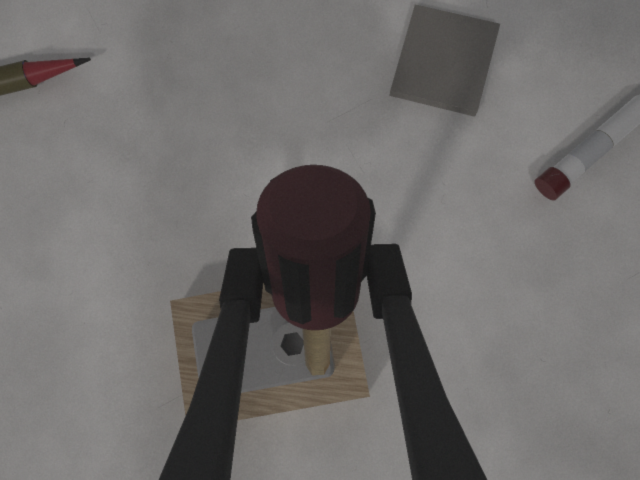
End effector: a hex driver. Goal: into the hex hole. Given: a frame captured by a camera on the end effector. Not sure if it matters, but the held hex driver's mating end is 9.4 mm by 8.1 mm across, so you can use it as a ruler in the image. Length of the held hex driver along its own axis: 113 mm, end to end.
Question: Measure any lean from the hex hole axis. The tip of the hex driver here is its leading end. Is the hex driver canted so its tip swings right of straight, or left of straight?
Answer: Left

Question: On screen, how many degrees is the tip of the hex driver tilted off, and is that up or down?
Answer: 21°, down

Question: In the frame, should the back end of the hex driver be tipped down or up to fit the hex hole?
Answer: down

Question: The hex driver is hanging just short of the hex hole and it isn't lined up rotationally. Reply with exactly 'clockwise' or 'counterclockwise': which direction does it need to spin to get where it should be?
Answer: counterclockwise

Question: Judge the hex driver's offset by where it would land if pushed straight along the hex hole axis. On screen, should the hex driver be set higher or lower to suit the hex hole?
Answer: higher

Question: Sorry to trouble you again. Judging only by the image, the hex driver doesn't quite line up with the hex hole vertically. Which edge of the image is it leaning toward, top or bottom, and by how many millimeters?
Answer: Bottom, 8.0 mm

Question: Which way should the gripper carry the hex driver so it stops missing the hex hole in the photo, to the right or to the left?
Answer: It should carry it to the left.
